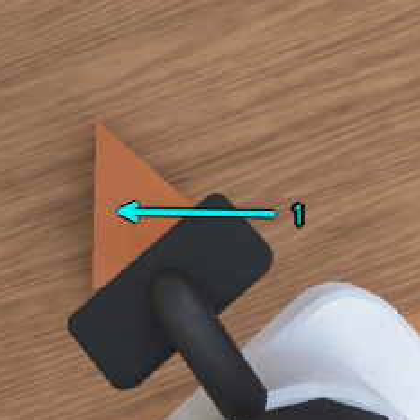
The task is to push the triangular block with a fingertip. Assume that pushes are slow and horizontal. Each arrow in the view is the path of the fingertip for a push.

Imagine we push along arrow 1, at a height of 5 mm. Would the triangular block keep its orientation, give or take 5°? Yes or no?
No
